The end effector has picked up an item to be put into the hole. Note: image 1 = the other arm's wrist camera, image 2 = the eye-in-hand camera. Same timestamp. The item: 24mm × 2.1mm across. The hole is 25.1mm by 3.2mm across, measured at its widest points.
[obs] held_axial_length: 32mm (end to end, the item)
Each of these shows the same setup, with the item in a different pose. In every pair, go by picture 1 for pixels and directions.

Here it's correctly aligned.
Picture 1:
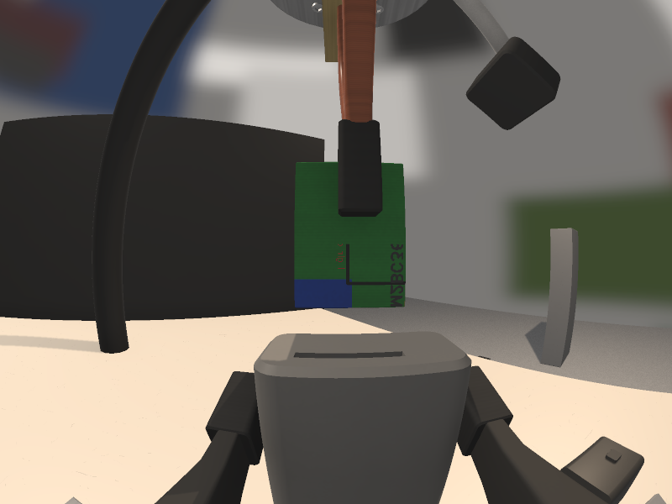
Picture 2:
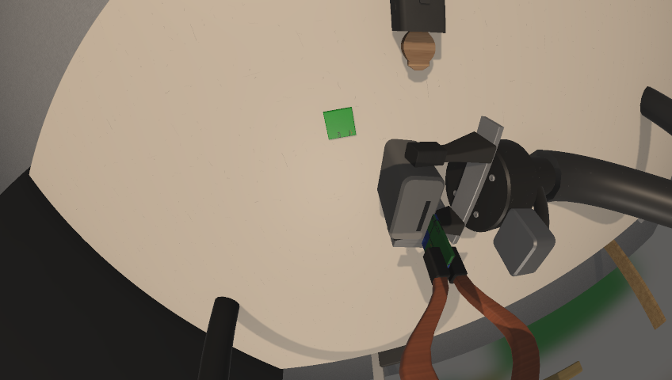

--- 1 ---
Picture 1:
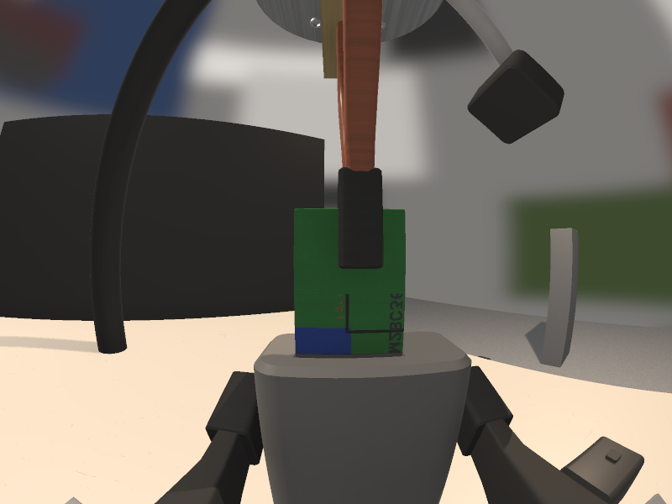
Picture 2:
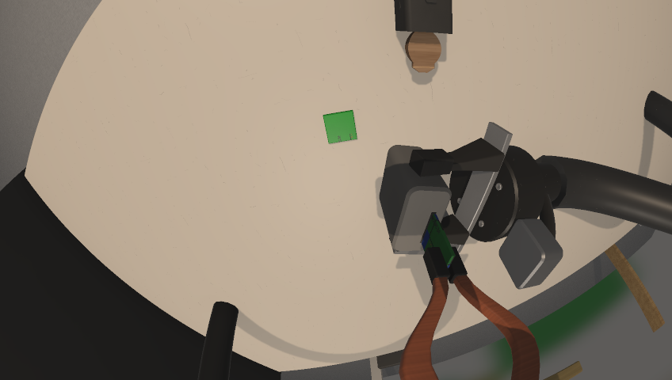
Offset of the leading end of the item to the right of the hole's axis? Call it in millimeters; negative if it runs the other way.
-0.1
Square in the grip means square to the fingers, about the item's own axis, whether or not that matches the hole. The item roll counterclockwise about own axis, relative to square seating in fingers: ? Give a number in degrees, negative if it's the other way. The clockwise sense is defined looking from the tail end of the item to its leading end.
-0.4
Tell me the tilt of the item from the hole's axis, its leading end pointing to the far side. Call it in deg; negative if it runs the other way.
0.0
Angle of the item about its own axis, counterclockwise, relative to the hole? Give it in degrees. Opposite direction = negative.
0.0
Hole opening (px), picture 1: (349, 355)
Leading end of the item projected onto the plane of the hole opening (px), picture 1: (349, 355)
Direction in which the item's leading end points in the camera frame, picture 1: [0.00, 1.00, -0.01]
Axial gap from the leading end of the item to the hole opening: 0.7 mm

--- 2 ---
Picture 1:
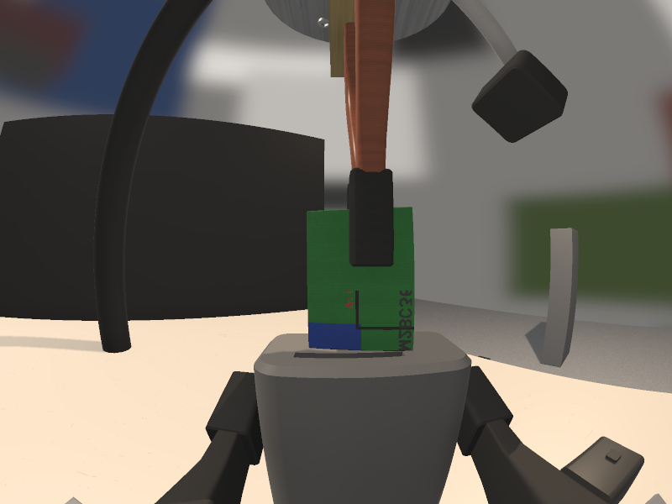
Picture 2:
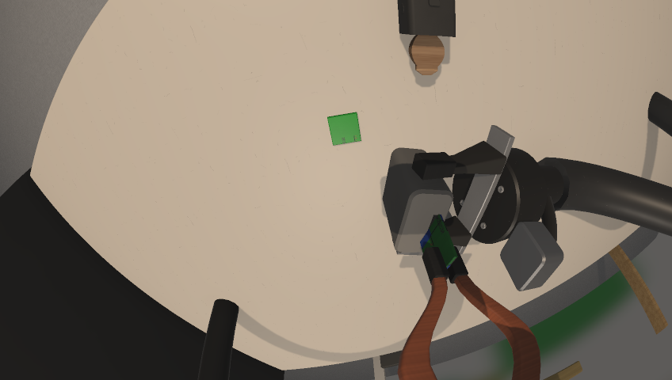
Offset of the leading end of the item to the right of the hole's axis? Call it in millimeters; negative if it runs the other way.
2.4
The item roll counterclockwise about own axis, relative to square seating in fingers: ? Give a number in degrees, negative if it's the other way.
-11.4
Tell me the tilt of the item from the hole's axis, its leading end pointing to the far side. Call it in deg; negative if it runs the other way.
-2.3
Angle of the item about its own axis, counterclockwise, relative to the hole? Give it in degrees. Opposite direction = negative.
-11.5
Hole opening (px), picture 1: (349, 355)
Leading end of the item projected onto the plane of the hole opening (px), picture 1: (360, 353)
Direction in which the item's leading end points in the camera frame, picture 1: [0.01, 1.00, -0.05]
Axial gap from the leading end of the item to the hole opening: 1.1 mm

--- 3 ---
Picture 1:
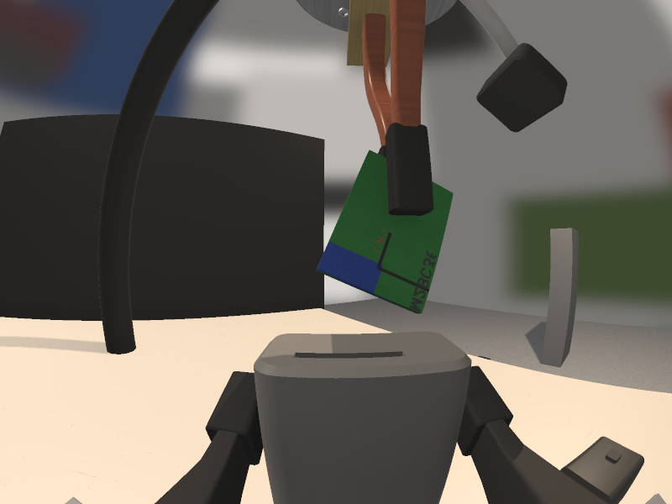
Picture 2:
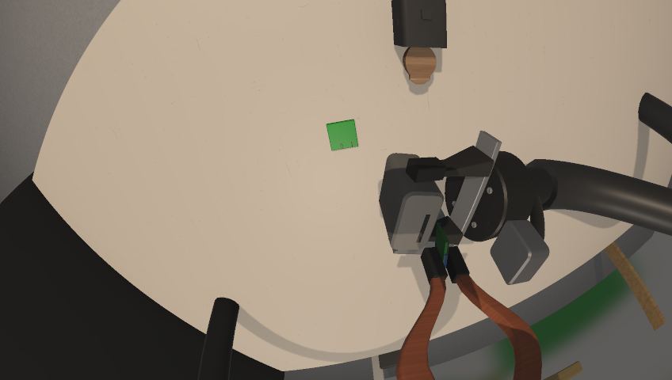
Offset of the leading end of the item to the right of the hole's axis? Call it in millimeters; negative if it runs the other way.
4.3
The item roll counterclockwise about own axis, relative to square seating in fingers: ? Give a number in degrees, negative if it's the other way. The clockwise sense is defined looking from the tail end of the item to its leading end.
4.4
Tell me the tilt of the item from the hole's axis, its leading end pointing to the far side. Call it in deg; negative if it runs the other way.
-20.0
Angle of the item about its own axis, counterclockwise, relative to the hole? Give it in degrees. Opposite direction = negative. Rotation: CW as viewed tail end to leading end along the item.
7.8
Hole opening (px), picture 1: (349, 355)
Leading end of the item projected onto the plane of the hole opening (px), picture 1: (369, 361)
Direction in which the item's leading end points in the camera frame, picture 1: [-0.37, 0.88, -0.30]
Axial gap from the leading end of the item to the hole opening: 14.9 mm

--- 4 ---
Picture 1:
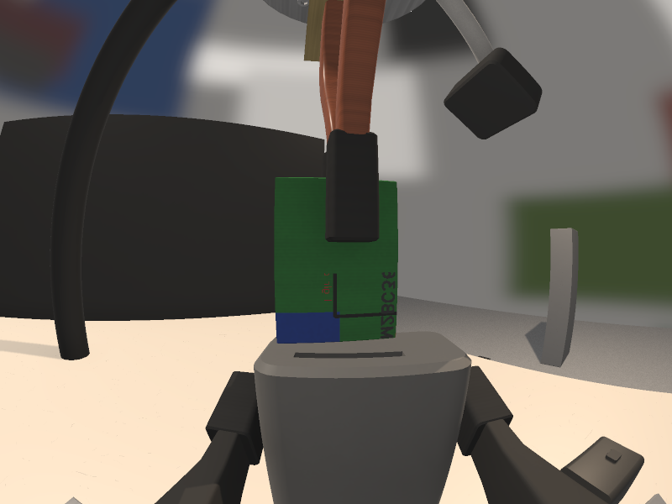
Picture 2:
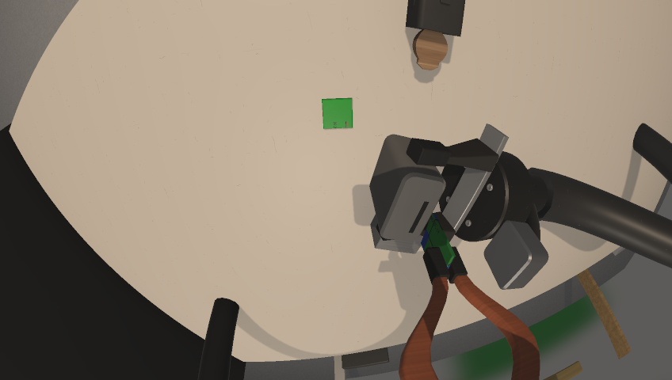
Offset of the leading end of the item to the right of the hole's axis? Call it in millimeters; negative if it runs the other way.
-2.6
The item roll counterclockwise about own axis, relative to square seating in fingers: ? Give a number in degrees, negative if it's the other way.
0.0
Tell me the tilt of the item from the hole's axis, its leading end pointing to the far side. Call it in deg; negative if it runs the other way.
1.5
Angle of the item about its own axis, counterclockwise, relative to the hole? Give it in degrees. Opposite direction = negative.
8.3
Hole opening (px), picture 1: (349, 355)
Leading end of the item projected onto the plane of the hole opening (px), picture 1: (337, 365)
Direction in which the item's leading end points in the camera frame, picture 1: [0.00, 1.00, 0.02]
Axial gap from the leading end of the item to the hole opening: 5.6 mm
